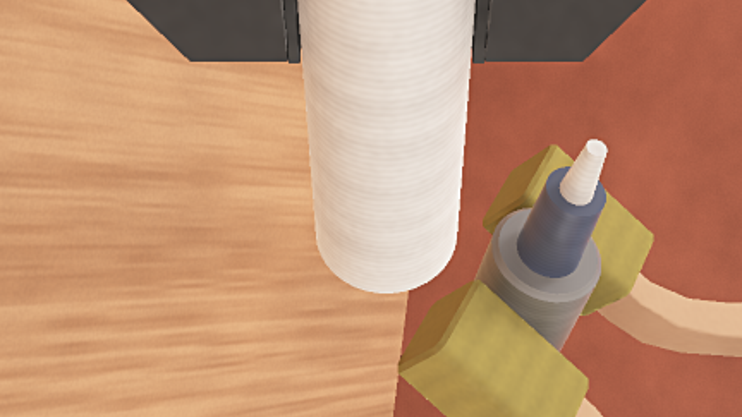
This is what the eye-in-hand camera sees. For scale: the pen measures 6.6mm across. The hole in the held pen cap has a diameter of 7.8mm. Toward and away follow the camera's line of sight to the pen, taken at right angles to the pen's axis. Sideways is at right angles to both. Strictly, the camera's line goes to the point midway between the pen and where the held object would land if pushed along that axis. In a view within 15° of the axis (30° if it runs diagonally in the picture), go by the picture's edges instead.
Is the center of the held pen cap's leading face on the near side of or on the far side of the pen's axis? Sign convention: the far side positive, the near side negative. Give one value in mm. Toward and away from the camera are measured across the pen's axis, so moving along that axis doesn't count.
-20.2

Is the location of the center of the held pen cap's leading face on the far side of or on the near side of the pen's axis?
near side

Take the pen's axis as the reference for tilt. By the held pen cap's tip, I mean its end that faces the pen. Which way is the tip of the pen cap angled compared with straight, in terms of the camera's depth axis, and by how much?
Away from the camera, 7°

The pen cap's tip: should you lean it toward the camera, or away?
toward

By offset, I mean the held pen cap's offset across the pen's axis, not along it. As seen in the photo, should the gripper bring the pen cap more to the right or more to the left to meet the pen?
It should bring it more to the right.

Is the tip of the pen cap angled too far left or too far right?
Too far right

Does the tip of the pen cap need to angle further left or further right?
Further left
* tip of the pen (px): (596, 147)
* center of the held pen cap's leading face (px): (386, 232)
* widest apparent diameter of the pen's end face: 22 px
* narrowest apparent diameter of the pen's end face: 15 px
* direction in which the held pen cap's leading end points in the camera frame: [0.00, 0.66, 0.75]
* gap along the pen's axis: 2.5 mm
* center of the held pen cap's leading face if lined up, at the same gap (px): (605, 130)
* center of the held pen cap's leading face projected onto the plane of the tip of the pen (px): (380, 250)
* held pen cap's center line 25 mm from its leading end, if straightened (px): (454, 14)
